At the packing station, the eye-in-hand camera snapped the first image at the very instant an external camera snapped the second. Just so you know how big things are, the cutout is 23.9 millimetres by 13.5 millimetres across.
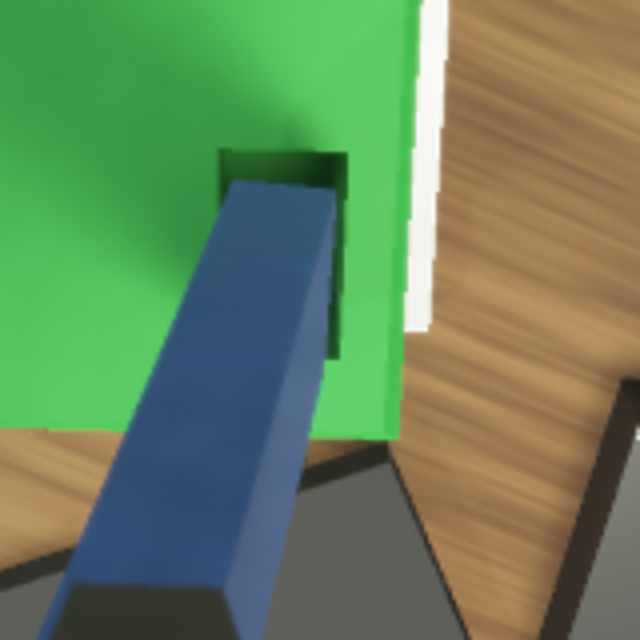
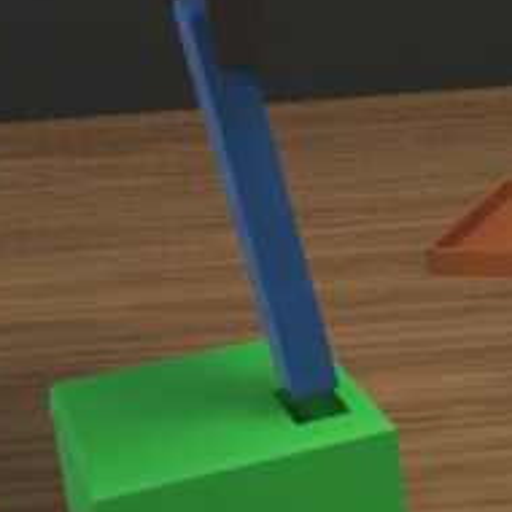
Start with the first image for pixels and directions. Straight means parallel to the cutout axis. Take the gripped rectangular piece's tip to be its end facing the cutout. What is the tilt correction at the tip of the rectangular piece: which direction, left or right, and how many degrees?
Left, 8°

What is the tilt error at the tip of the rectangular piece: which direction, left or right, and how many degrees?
Right, 8°
